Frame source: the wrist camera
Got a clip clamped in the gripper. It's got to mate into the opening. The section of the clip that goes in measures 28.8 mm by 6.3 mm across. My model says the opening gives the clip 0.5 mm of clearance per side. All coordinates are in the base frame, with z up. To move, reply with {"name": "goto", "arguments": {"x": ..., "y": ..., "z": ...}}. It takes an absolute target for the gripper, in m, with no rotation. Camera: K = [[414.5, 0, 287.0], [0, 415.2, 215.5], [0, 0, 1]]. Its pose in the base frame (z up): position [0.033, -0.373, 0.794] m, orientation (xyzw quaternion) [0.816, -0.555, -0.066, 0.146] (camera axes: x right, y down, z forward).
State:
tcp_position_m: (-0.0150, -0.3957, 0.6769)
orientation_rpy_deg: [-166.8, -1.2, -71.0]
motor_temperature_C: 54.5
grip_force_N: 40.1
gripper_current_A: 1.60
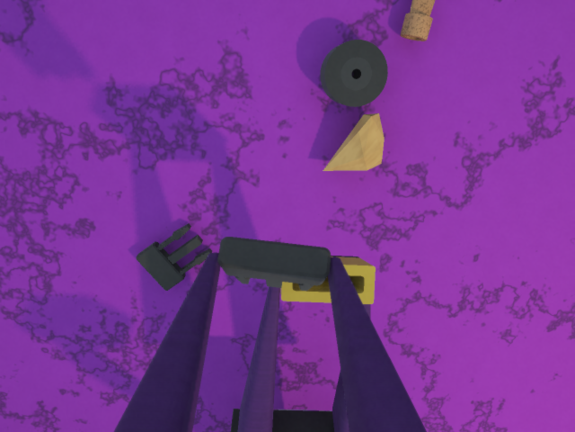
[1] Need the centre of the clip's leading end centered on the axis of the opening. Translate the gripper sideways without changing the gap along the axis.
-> {"name": "goto", "arguments": {"x": -0.0100, "y": -0.4174, "z": 0.6785}}
